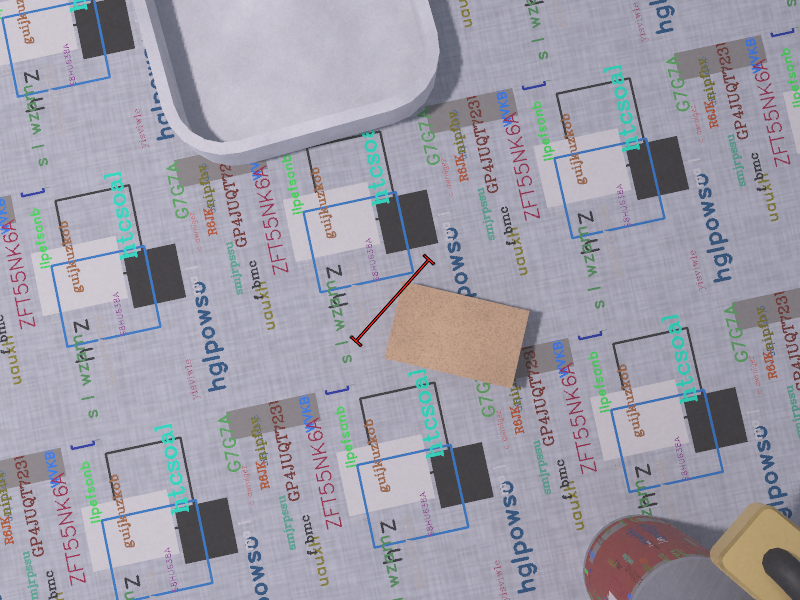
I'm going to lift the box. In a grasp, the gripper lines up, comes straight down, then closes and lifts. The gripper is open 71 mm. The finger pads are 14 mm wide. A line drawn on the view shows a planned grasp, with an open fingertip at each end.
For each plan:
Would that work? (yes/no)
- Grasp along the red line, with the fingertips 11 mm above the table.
no
